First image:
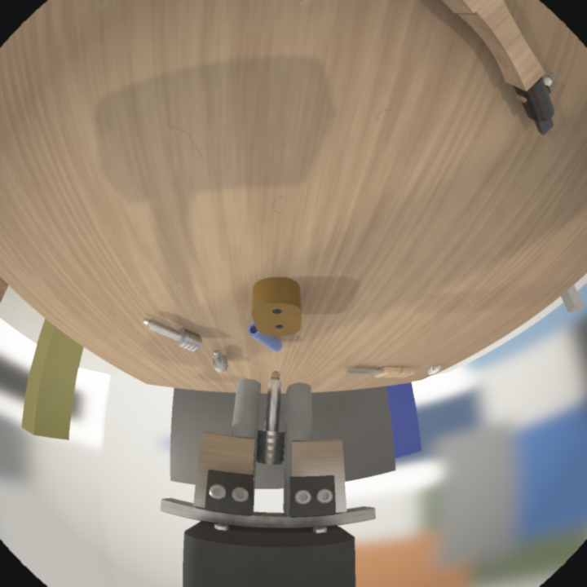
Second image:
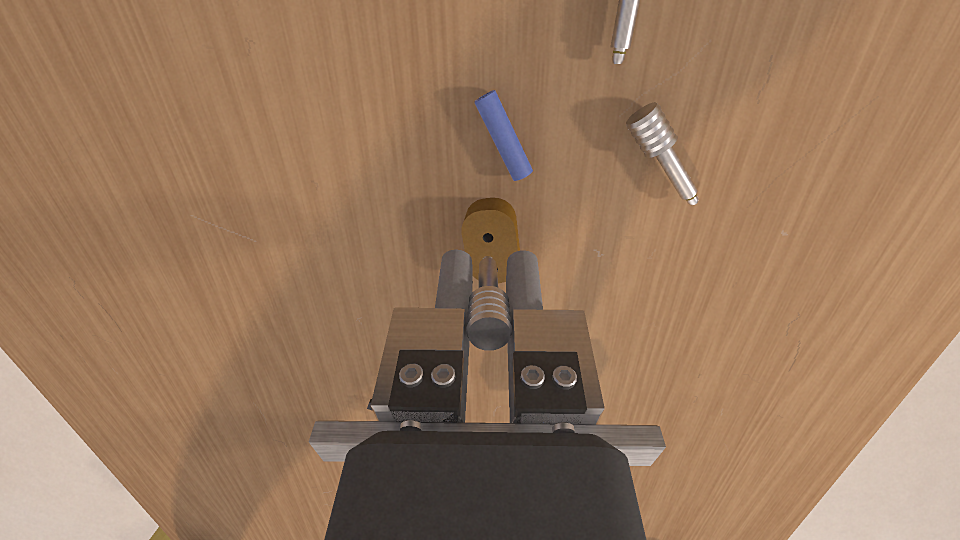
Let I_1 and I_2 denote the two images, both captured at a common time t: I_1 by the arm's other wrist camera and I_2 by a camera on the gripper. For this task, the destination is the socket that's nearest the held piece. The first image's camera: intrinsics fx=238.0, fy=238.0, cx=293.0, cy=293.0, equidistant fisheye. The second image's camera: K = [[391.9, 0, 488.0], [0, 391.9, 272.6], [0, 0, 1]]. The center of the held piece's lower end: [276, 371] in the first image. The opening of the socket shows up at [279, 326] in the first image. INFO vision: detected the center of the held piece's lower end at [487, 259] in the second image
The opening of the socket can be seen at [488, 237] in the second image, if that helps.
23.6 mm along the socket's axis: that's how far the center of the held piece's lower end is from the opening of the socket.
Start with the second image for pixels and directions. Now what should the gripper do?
Tilt the held piece's rear end 5 degrees left and 2 degrees farther from the camera, pivoting on its tip. Move the held piece 1.5 mm left and 3.1 mm farther from the camera. Then slide it straight in.
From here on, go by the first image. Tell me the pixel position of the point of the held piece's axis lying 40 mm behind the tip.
[269, 452]
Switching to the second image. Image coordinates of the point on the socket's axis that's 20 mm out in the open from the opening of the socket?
[483, 260]
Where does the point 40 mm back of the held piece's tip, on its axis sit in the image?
[489, 323]
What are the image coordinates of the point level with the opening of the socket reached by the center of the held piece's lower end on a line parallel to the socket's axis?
[492, 232]
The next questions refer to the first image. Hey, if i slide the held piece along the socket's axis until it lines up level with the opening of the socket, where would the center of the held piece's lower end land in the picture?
[275, 328]
